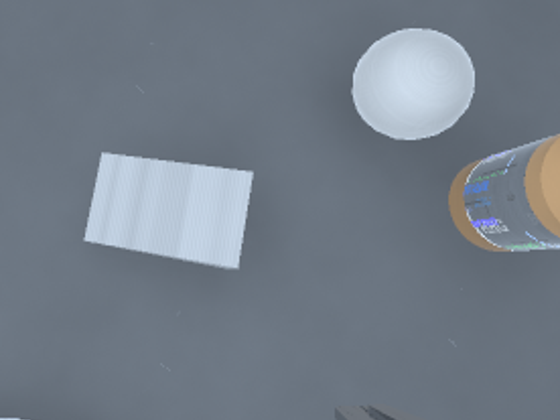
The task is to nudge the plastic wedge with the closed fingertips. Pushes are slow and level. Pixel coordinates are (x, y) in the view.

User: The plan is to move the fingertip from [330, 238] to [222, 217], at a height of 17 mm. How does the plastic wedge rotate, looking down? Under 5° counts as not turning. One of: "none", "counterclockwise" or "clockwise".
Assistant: none

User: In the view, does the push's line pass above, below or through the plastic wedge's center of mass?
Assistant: Through it

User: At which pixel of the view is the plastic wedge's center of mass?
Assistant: [184, 212]

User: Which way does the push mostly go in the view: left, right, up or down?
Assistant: left
